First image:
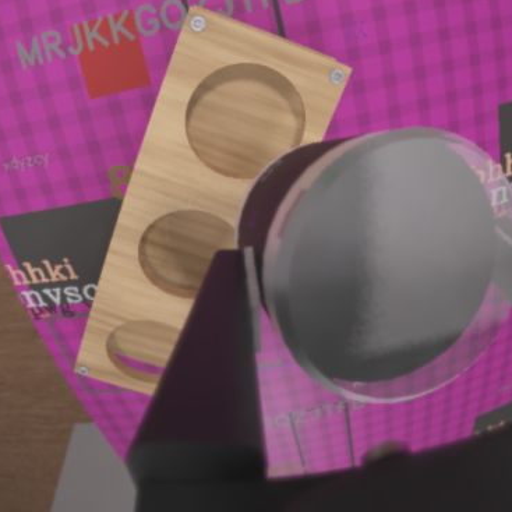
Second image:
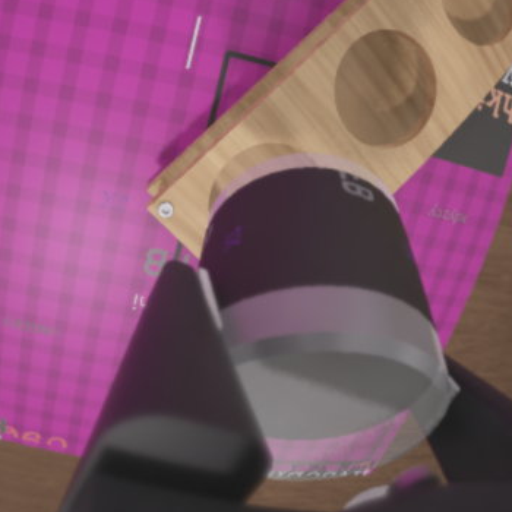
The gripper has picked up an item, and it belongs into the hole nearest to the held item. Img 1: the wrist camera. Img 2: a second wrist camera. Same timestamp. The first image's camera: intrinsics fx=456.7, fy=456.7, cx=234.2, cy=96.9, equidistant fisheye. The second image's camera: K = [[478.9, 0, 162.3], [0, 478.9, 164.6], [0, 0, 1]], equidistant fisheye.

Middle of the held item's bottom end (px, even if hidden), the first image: [323, 231]
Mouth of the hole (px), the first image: [245, 122]
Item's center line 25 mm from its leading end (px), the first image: [355, 245]
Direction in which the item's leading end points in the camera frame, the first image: [-0.12, 0.14, 0.98]
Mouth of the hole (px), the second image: [269, 203]
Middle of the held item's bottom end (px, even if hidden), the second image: [303, 235]
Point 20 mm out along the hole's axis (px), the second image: [281, 219]
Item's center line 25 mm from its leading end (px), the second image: [307, 304]
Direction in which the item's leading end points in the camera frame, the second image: [0.19, -0.50, 0.85]
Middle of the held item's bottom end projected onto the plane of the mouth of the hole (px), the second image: [245, 165]
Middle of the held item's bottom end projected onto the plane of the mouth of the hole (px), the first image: [285, 144]
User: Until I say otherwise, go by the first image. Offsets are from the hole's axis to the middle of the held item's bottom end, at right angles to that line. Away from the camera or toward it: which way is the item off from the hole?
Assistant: away
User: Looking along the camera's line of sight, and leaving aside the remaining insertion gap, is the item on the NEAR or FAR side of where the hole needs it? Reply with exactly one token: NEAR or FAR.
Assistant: FAR
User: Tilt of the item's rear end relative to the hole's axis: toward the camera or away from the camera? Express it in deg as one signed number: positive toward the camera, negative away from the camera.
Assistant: 18
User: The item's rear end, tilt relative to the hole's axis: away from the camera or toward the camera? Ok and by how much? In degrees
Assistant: 18° toward
